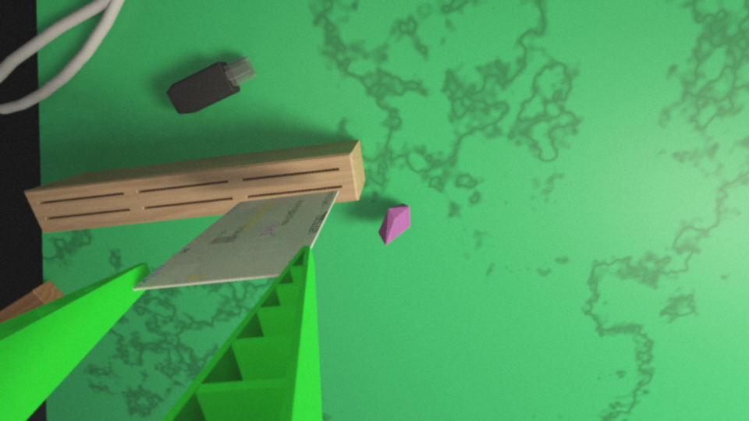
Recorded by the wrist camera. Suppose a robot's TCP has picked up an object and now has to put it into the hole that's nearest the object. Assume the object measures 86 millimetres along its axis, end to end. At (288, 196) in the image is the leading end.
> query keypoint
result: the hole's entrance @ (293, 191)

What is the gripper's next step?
It's lined up and straight, so guide it straight in.
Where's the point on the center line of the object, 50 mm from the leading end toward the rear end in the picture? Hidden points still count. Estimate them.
(255, 234)
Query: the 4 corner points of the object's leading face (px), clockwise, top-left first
(242, 201), (336, 190), (336, 192), (243, 203)
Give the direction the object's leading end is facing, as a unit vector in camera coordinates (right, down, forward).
[0.05, -0.34, 0.94]
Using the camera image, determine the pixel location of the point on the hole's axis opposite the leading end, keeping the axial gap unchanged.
(288, 196)
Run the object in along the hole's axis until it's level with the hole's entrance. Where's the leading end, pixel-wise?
(293, 191)
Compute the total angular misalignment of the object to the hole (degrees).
1°
